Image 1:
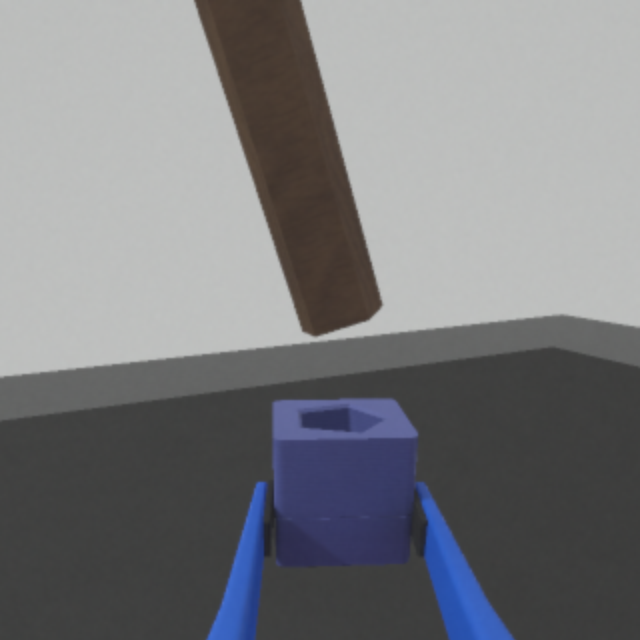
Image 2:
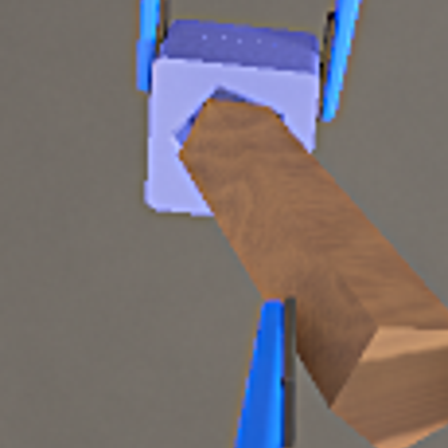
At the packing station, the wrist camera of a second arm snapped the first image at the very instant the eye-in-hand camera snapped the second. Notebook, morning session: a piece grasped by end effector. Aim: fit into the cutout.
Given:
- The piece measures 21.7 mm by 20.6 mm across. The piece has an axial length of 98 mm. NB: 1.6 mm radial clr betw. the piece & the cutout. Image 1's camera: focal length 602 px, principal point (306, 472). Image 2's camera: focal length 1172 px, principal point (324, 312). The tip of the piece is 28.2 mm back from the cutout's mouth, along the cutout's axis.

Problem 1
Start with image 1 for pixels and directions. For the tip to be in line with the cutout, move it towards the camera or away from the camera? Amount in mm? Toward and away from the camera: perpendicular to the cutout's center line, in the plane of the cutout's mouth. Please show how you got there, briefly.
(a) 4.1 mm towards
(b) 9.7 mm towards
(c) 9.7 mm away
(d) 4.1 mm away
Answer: Image 1: tip at (342, 321), cutout at (339, 417)
Image 2: tip at (230, 144), cutout at (231, 143)
Let g be the gap along the axis, d the offset away from image 1's camera, and s the offset to the right in image 1
s ≈ 0.1 mm
In image 1 it looks 24.1 mm out along the axis: 0.95 g + 0.3 d = 24.1
In image 2 it looks 0.3 mm out along the axis: 0.33 g + 0.94 d - 0.01 s = 0.3
Solving: g = 28.4 mm, d = -9.7 mm
Answer: c

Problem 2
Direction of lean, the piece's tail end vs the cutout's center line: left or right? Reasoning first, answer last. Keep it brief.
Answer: Tip at (342, 321)
50 mm back along its center line: (276, 102)
If it were straight, that would be at (346, 89)
The difference has a component of 69.8 px left
At about 4.54 px/mm, that's 69.8 / 4.54 = 15.4 mm
Its tail end leans asin(15.4 / 50) = 18° that way, so its tip points right
Answer: Left

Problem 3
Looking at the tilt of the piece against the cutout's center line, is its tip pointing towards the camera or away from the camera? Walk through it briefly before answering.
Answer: If it were straight, the piece would be seen about 81° from end-on
It's seen about 80° from end-on
Its tail end leans 81 - 80 = 1° towards the camera, so its tip points away from the camera
Answer: Away

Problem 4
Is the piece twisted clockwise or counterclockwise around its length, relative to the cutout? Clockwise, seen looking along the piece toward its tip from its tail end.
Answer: Counterclockwise
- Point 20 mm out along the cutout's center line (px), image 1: (341, 346)
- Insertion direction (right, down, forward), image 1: [0.00, 0.92, 0.39]
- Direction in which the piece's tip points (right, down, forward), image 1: [0.31, 0.87, 0.38]
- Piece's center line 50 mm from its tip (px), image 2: (302, 244)
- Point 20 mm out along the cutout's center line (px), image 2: (225, 173)
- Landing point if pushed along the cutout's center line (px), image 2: (238, 104)
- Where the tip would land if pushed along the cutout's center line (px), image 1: (340, 427)
